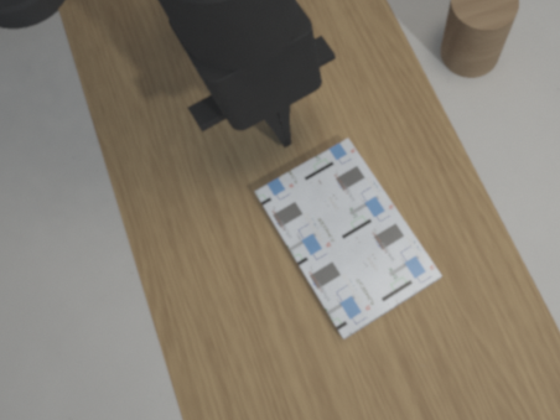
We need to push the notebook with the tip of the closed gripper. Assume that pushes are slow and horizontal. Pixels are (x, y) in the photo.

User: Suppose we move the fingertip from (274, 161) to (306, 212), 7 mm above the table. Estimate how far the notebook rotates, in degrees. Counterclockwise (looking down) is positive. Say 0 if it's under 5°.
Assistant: 6
